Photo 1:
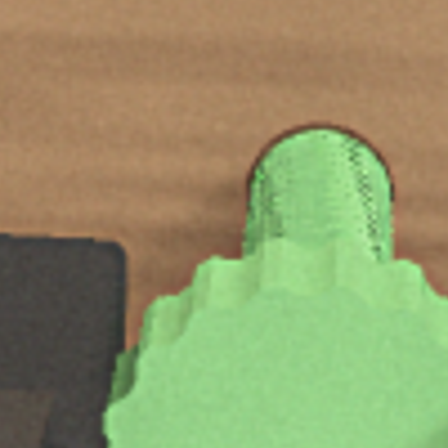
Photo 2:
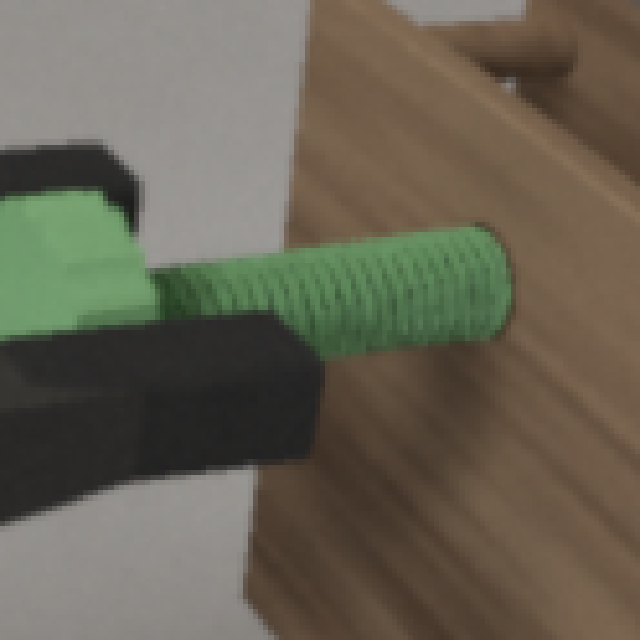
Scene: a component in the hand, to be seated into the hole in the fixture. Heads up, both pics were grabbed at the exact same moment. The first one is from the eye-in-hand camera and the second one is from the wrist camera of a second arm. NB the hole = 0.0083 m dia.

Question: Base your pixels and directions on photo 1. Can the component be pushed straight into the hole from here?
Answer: Yes. It's lined up and straight, so push it straight in.
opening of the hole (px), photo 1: (319, 193)
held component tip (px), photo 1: (320, 194)
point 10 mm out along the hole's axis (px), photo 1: (315, 265)
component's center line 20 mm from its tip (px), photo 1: (312, 347)
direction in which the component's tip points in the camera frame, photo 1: [0.00, -0.17, 0.99]
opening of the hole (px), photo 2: (484, 281)
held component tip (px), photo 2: (482, 281)
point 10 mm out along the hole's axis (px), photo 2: (360, 297)
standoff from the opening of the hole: 0 mm
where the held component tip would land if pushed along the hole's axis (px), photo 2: (484, 281)
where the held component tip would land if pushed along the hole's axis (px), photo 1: (320, 193)
